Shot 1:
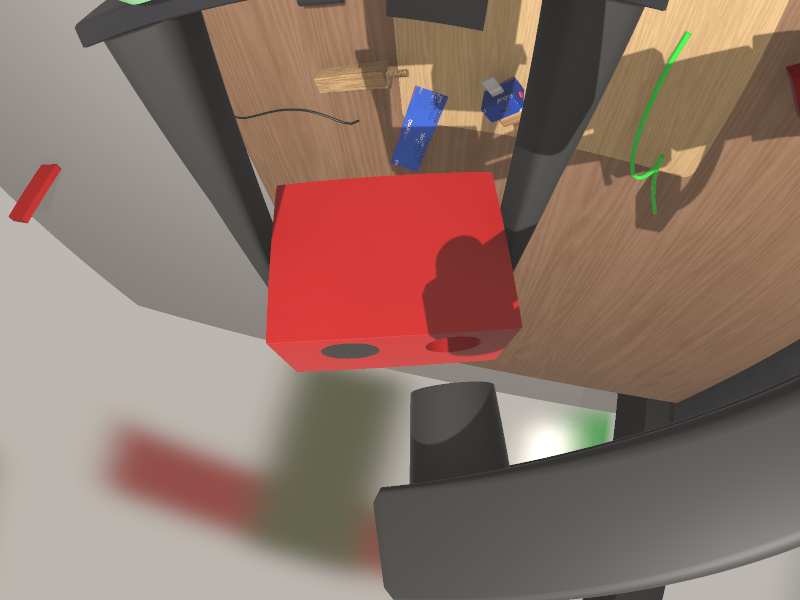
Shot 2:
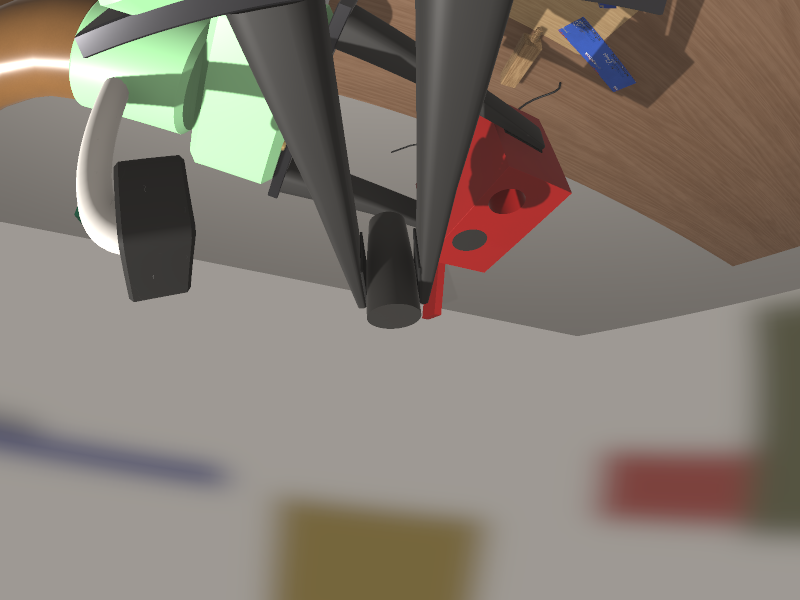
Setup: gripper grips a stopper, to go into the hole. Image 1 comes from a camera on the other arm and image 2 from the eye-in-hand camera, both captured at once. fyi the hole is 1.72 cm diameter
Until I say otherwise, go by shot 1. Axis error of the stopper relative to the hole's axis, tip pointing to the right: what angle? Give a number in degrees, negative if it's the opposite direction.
0
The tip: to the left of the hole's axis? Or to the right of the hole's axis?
Left
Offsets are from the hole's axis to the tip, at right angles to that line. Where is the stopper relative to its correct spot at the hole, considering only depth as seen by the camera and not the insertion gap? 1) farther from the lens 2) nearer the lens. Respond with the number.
2
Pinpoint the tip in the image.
(452,390)
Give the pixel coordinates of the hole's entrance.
(453,344)
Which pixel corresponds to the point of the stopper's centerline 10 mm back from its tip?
(458,451)
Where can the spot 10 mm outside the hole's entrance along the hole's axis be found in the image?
(456,376)
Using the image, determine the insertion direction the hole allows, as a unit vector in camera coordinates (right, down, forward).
[-0.06, -0.93, 0.36]
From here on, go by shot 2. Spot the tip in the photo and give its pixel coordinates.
(387,223)
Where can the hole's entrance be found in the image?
(507,201)
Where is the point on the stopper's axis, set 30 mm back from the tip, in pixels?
(392,293)
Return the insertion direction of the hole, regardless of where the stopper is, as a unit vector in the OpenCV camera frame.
[-0.06, -0.88, 0.47]
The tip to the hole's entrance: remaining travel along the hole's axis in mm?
22.9 mm
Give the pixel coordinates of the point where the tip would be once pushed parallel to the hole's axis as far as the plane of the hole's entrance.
(384,180)
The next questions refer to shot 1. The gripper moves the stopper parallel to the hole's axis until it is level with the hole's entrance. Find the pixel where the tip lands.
(439,262)
